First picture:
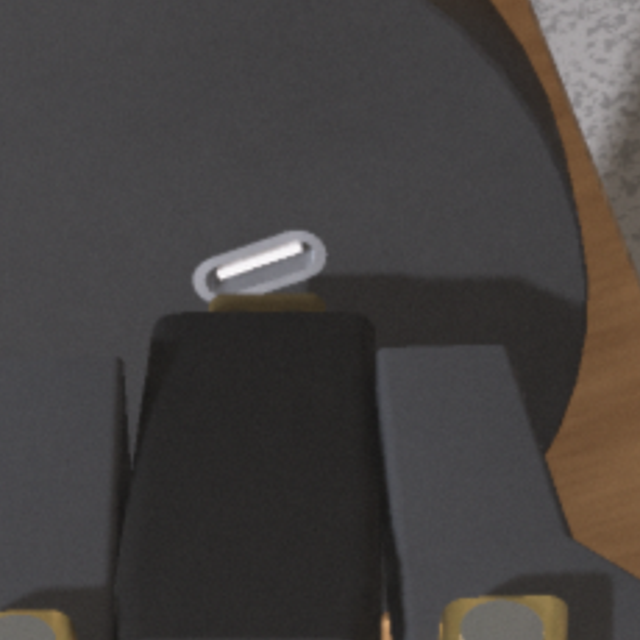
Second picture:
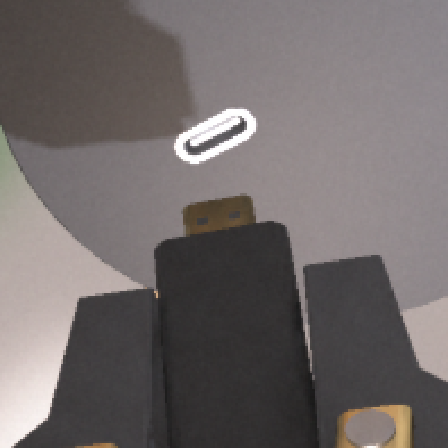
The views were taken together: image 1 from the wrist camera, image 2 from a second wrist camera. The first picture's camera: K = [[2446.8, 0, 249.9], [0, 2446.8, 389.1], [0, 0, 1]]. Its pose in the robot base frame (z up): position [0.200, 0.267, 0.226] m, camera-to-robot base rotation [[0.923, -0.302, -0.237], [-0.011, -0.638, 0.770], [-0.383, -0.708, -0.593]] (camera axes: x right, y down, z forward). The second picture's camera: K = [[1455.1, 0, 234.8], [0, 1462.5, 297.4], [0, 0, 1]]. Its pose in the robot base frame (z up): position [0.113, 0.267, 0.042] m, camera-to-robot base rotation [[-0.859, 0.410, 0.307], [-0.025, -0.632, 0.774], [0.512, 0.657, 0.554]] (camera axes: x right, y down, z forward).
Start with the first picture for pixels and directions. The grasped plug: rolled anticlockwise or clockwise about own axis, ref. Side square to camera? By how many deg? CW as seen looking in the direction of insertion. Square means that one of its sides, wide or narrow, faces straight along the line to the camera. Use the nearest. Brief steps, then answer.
Across its tip, its midline runs from [209, 307] to [325, 307]
Square to the camera, that would run from [209, 303] to [324, 310]
So it's rolled about 4° anticlockwise
Answer: Anticlockwise, 4°

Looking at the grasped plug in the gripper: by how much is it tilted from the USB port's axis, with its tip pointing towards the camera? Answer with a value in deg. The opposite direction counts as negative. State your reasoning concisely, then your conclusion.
If it were straight, the grasped plug would be seen about 38° from end-on
It's seen about 28° from end-on
Its tail end leans 38 - 28 = 10° nearer to the camera, so its tip points further from the camera
Answer: -10

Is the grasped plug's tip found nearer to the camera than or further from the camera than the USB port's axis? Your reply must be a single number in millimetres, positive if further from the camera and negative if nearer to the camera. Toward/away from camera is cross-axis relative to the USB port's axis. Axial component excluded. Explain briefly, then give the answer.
The first picture: tip at [267, 307], USB port at [259, 267]
The second picture: tip at [217, 205], USB port at [215, 135]
Let g be the gap along the axis, d the offset away from the first picture's camera, and s the offset to the right in the first picture
s ≈ 0.4 mm
In the first picture it looks 2.8 mm out along the axis: 0.6 g + 0.8 d = 2.8
In the second picture it looks 8.0 mm out along the axis: 0.55 g - 0.82 d + 0.14 s = 8.0
Solving: g = 9.3 mm, d = -3.5 mm
Answer: -3.5

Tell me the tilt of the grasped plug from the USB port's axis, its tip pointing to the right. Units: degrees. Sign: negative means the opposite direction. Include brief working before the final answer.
Tip at [267, 307]
30 mm back along its center line: [253, 538]
If it were straight, that would be at [278, 605]
The difference has a component of 22.8 px to the left
At about 16.48 px/mm, that's 22.8 / 16.48 = 1.4 mm
Its tail end leans asin(1.4 / 30) = 3° that way, so its tip points to the right
Answer: 3

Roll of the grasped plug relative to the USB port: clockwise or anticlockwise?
Clockwise
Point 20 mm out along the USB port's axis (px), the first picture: [265, 442]
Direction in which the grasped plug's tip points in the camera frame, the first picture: [0.03, -0.49, 0.87]
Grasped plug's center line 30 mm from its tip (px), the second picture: [242, 413]
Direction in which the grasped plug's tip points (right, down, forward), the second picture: [-0.09, -0.75, 0.65]
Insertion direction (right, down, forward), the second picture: [-0.02, -0.64, 0.77]
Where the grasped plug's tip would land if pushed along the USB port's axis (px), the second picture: [216, 159]
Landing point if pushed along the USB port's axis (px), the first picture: [264, 230]
